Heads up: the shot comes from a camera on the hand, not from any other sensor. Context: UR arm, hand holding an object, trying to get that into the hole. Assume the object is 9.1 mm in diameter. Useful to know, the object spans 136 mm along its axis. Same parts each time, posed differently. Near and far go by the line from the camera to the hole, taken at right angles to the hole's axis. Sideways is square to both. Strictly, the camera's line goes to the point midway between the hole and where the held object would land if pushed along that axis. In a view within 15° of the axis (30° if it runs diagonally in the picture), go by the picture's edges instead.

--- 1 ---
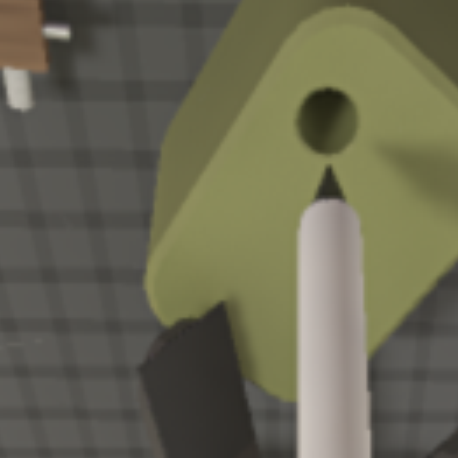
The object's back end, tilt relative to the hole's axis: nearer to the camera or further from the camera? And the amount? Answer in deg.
0.0°
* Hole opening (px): (327, 124)
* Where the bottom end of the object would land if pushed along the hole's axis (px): (327, 124)

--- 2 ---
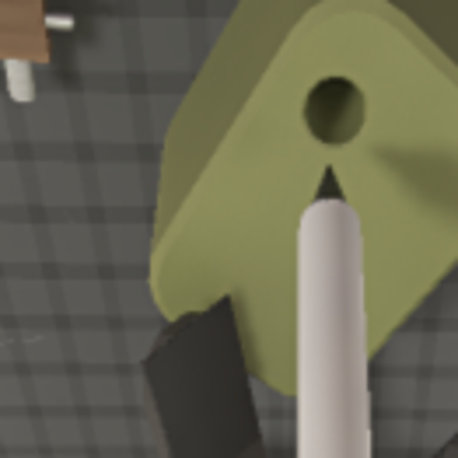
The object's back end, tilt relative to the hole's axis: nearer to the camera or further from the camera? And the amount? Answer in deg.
Further, 0.1°
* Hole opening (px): (335, 113)
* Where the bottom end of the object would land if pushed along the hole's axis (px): (327, 129)

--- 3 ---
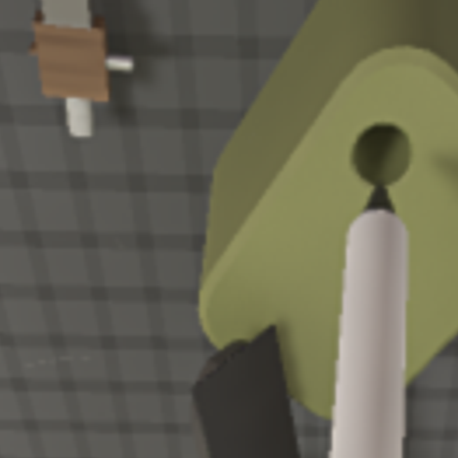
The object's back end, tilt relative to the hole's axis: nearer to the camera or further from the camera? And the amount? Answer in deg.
Nearer, 0.8°
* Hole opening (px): (382, 157)
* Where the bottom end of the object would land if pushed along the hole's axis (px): (379, 132)

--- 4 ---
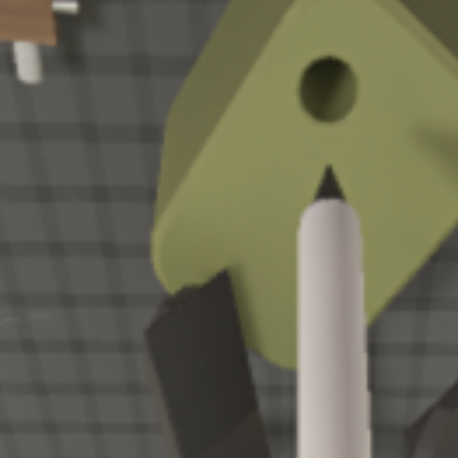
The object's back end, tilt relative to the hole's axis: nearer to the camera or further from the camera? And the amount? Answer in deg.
0.0°
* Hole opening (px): (328, 92)
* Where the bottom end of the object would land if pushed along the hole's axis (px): (327, 90)

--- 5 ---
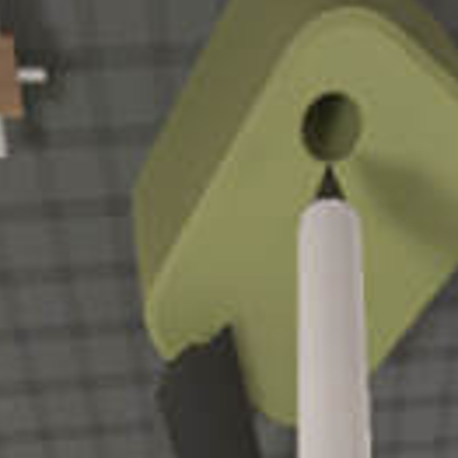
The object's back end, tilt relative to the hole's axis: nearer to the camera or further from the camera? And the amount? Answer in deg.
Further, 1.4°
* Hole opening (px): (332, 129)
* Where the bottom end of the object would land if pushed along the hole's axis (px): (319, 141)

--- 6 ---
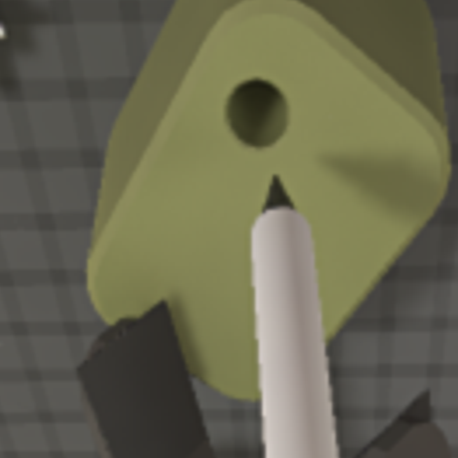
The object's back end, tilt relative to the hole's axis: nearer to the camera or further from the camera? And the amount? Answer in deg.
Nearer, 0.8°
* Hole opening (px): (258, 116)
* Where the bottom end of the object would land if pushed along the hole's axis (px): (276, 139)

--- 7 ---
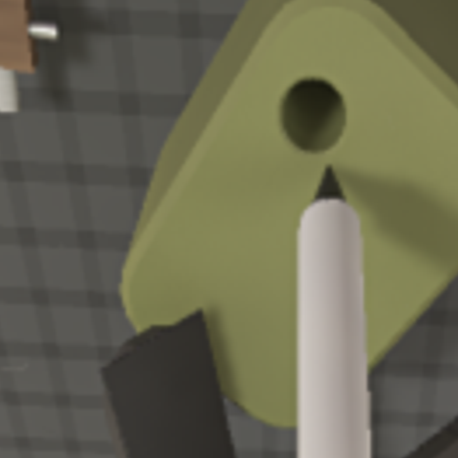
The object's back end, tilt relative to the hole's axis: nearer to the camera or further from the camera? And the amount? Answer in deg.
Further, 4.5°
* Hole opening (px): (313, 118)
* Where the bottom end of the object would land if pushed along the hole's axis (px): (328, 167)

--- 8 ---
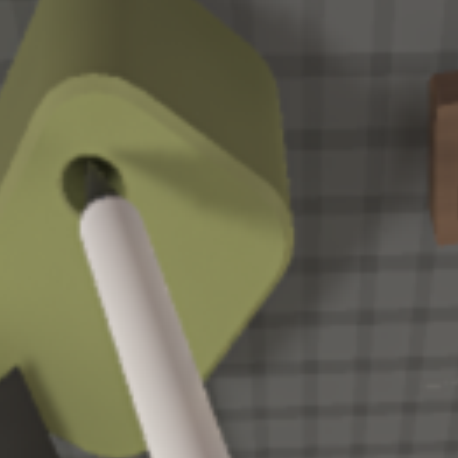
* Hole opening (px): (93, 190)
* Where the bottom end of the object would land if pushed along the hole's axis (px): (90, 145)
